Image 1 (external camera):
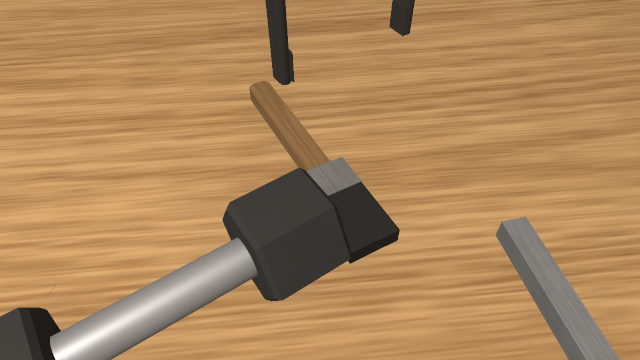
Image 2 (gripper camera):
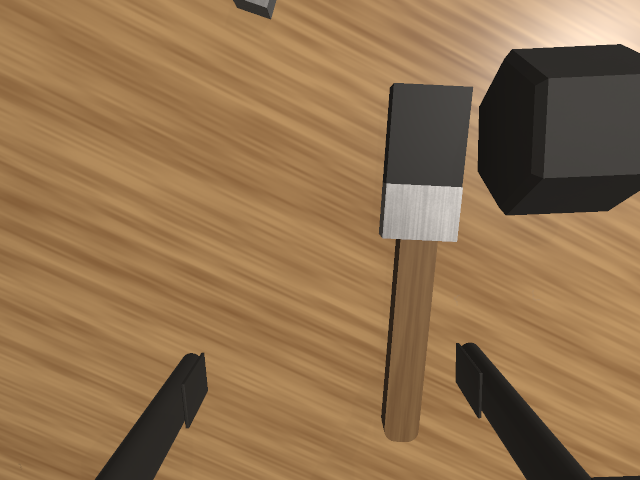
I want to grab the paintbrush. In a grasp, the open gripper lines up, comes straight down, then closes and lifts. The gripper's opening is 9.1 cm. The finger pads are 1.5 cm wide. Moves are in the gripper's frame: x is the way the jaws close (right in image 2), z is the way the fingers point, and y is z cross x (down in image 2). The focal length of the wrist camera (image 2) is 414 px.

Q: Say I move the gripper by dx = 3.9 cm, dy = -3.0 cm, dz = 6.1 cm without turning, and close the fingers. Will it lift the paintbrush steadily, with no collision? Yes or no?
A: Yes
